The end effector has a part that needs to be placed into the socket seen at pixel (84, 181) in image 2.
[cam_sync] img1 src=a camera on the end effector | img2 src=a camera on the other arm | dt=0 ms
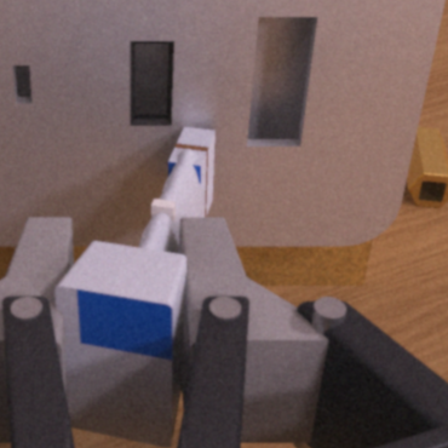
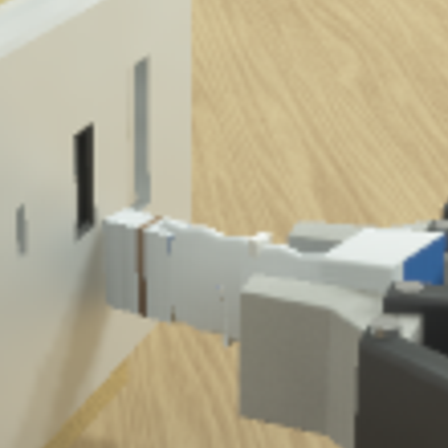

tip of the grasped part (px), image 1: (199, 162)
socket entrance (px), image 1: (151, 84)
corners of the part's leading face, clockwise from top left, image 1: (185, 127), (215, 130), (212, 195), (184, 191)
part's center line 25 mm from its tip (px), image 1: (172, 230)
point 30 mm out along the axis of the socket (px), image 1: (155, 166)
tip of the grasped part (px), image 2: (114, 257)
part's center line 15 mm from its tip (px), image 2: (181, 274)
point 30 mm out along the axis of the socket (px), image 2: (250, 201)
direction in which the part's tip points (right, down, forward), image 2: [-0.82, -0.22, 0.52]
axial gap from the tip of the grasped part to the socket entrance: 1 mm
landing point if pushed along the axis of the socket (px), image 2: (108, 256)
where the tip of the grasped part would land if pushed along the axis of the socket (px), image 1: (199, 159)
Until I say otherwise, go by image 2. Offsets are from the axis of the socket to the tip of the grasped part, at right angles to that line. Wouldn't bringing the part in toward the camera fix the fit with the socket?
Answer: Yes
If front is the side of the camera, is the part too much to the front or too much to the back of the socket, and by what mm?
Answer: Too much to the back, 16 mm.
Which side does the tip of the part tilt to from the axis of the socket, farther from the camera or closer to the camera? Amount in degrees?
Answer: 15° farther
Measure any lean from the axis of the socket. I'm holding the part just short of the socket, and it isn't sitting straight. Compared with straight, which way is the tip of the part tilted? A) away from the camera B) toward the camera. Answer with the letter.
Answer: A
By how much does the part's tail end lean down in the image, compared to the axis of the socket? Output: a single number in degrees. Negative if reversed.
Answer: 5
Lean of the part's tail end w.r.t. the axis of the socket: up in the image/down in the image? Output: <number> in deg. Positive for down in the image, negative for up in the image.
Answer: 5
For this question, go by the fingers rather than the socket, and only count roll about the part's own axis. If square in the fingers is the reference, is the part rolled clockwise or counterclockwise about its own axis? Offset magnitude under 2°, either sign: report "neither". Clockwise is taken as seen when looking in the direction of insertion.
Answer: neither
